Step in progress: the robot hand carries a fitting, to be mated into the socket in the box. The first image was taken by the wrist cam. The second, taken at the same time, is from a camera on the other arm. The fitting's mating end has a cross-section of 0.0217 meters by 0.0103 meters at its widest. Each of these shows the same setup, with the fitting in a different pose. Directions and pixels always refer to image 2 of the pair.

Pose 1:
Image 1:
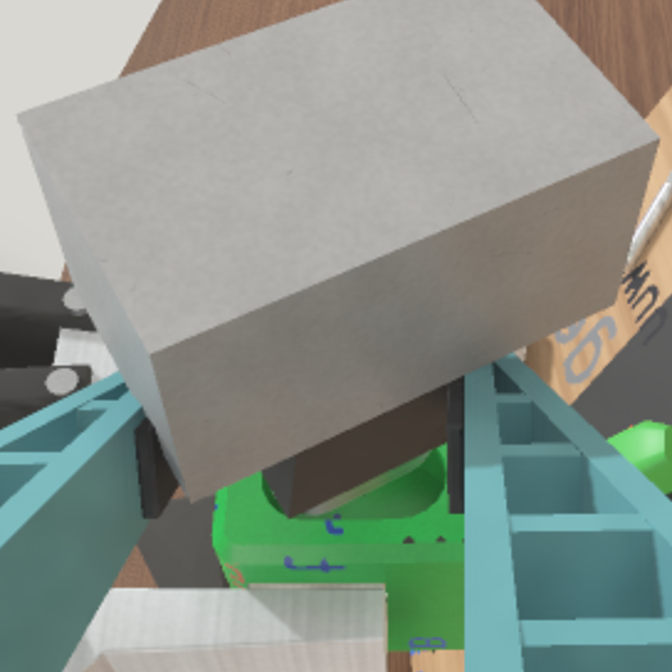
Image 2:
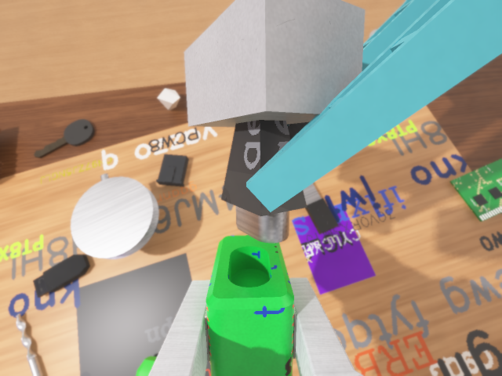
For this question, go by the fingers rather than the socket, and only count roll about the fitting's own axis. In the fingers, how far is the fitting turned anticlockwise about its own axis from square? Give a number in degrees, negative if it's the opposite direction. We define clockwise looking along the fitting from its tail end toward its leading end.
+30
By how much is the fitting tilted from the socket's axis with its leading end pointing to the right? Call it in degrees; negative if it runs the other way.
0
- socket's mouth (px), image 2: (249,263)
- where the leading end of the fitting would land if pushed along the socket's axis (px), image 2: (261,262)
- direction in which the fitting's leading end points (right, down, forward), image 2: [0.02, 0.98, 0.17]

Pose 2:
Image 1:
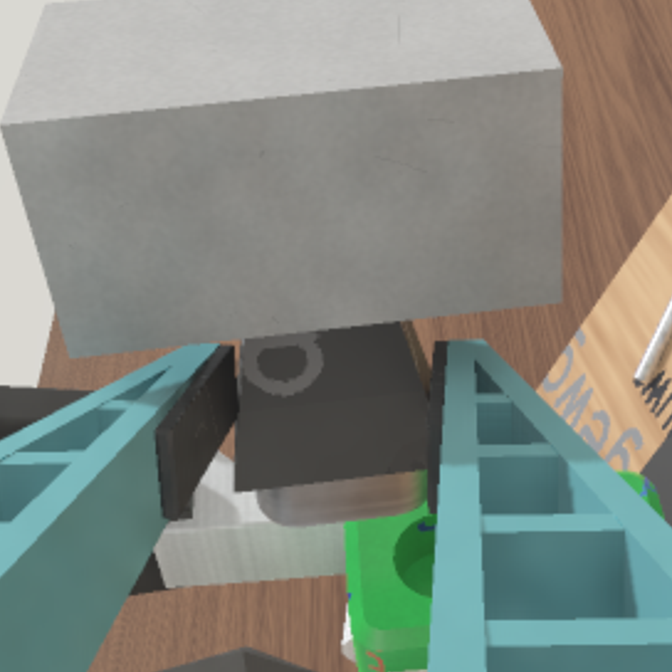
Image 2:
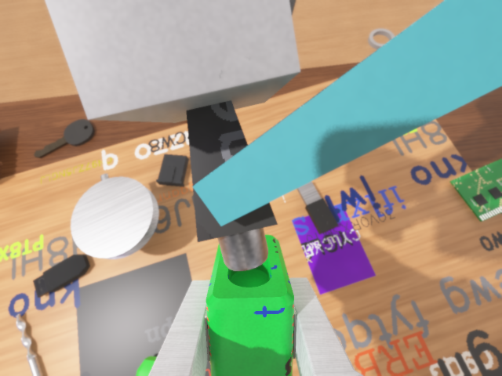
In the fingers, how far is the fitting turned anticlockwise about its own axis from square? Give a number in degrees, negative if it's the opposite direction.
+7
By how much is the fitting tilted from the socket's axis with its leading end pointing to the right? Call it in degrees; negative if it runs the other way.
+11
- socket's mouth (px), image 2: (249,263)
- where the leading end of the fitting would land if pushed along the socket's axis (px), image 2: (247,298)
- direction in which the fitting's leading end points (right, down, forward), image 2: [0.21, 0.95, 0.24]

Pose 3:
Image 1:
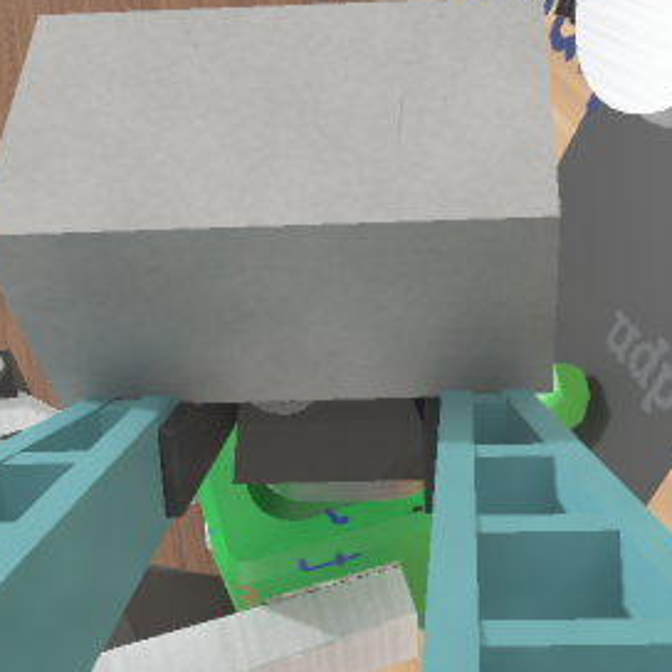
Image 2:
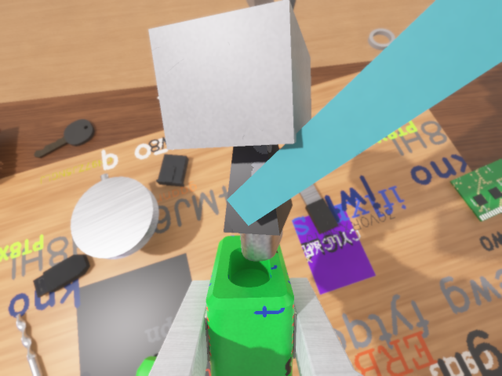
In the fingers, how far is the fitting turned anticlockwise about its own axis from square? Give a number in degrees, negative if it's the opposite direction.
0
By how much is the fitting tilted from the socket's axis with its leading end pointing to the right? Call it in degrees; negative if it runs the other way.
+3
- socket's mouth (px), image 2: (249,263)
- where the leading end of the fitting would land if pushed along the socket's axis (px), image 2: (263,262)
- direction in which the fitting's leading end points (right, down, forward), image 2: [0.08, 0.97, 0.25]

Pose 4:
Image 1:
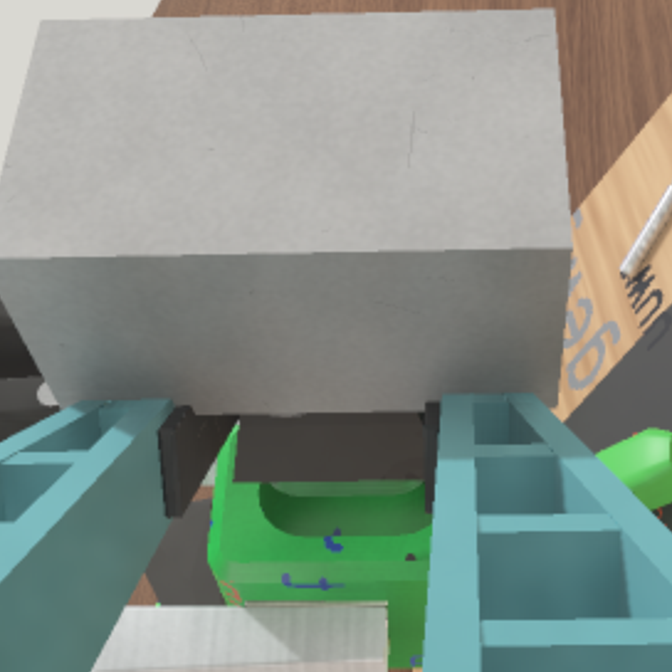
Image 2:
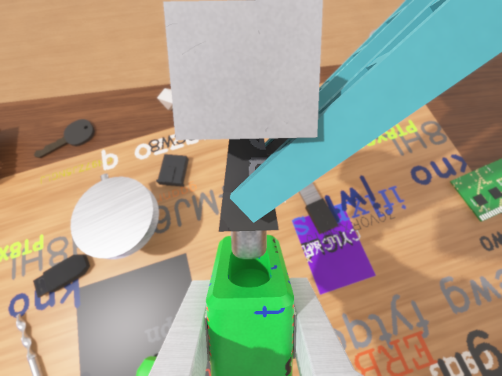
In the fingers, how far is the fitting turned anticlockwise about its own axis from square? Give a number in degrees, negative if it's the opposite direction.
0
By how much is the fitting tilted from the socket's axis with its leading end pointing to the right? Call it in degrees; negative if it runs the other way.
0
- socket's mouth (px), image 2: (249,263)
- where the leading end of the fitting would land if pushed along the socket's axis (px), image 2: (249,263)
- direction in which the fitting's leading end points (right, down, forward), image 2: [0.02, 0.97, 0.24]
